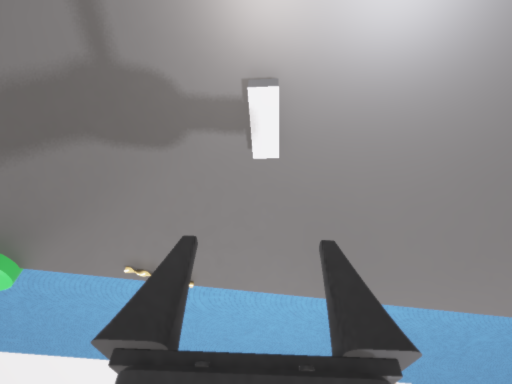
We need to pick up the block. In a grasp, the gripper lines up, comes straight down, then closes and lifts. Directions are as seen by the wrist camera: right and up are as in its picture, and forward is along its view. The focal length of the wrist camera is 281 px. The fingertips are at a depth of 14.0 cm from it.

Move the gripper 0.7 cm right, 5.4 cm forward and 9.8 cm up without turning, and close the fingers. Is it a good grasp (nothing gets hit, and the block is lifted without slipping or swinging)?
Yes

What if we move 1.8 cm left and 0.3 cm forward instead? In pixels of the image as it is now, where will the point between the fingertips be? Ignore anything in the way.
(222, 241)

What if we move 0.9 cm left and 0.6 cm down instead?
(239, 255)

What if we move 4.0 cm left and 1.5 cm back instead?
(169, 248)

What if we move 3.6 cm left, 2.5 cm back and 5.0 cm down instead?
(171, 373)
